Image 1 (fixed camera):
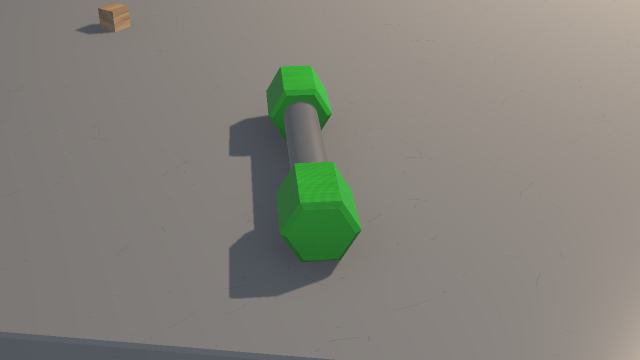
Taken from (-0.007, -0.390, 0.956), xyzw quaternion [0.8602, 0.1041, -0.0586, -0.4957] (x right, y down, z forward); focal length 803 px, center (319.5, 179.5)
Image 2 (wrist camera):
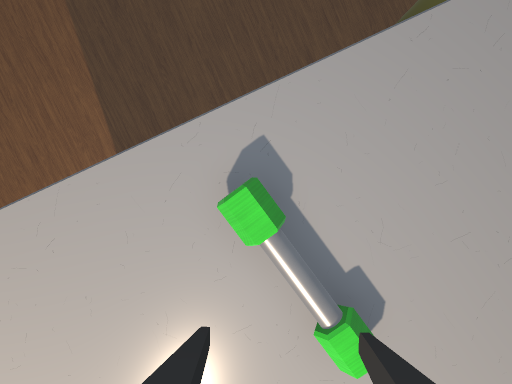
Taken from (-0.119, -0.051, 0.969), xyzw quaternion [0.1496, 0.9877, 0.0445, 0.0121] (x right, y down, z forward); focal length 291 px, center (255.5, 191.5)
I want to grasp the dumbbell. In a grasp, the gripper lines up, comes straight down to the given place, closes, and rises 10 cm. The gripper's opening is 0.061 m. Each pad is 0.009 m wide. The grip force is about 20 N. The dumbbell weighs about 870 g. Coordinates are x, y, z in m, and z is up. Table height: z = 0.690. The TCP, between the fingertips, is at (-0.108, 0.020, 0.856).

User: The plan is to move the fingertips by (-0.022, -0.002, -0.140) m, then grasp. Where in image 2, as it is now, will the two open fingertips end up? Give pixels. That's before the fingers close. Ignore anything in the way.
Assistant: (259, 235) and (328, 237)

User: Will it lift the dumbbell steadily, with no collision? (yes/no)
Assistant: no
